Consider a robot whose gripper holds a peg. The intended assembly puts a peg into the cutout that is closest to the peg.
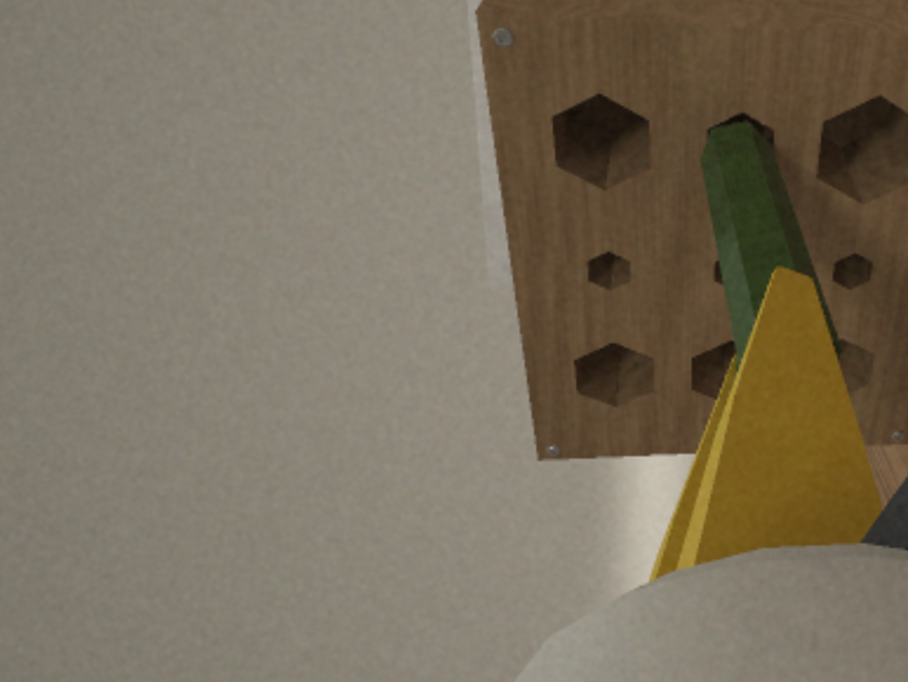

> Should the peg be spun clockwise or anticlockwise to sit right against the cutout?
anticlockwise
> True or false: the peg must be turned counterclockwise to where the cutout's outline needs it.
True
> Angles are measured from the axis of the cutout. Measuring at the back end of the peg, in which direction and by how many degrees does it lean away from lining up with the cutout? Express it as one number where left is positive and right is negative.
-3°
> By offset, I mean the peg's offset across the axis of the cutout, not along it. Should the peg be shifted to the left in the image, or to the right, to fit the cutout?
It should be shifted to the right.
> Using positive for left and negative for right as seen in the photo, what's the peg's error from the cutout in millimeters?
+2 mm
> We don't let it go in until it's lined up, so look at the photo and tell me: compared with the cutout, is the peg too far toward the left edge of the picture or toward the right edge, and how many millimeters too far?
Toward the left edge, 2 mm
